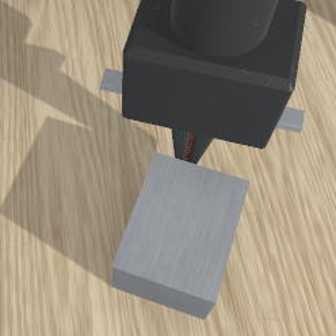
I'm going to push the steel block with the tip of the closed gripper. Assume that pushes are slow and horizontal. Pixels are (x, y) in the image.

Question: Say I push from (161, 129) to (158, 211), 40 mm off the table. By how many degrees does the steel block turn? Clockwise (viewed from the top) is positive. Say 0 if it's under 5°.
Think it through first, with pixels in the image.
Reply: In the image, it goes mostly down.
The center of mass is at (179, 235). Projected to the push's height, it's at (182, 224).
The push's line passes left of the center of mass.
Pushing down, left of the center of mass, turns it counterclockwise.
Answer: -21
